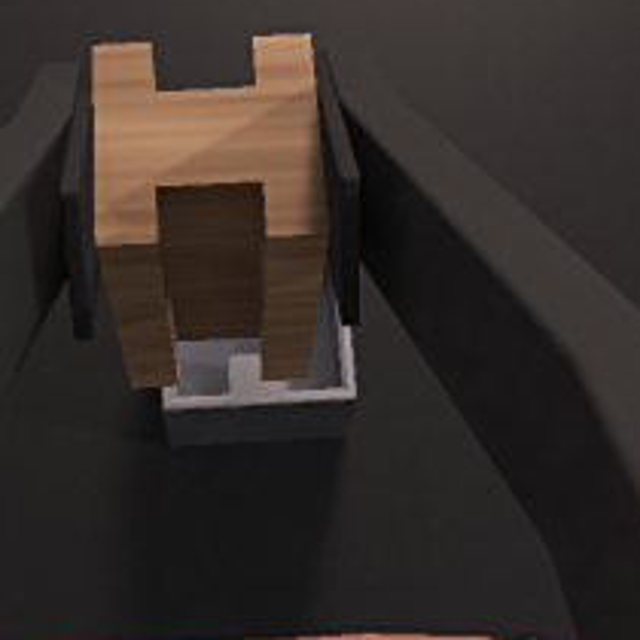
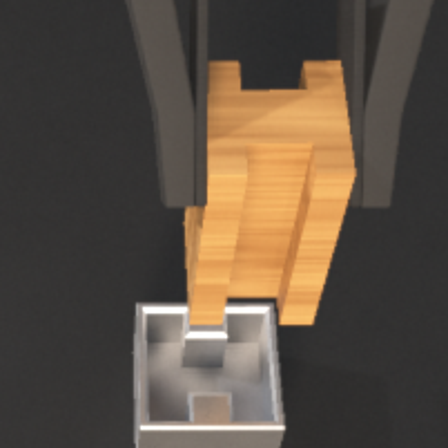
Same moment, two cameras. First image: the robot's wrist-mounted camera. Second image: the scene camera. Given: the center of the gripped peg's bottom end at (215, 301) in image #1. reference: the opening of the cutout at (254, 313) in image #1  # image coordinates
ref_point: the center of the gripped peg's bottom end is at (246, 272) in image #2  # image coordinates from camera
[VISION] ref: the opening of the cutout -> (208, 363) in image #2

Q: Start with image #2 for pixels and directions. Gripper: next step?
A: Shift the gripped peg 5.5 mm left and 10.4 mm to the near side. Then push it straight in.
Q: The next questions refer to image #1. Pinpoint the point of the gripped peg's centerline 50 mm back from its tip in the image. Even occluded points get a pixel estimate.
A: (209, 177)
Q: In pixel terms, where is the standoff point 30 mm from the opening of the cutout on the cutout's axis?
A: (255, 255)
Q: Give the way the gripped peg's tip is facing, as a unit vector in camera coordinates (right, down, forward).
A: [0.02, 0.43, 0.90]
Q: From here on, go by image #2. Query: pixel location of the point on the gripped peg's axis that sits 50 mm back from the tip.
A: (269, 152)
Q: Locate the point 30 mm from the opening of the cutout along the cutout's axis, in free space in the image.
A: (217, 306)
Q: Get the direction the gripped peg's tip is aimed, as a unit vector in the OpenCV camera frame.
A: [0.03, 0.52, 0.85]
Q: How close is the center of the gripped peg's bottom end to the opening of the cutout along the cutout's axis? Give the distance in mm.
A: 31.6 mm
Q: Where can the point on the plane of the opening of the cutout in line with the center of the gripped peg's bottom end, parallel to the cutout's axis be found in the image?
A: (234, 334)
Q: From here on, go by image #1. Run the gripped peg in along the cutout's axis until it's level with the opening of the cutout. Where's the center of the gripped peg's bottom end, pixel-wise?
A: (218, 358)
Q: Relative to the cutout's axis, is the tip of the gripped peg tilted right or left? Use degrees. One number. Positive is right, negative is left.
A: 0.0
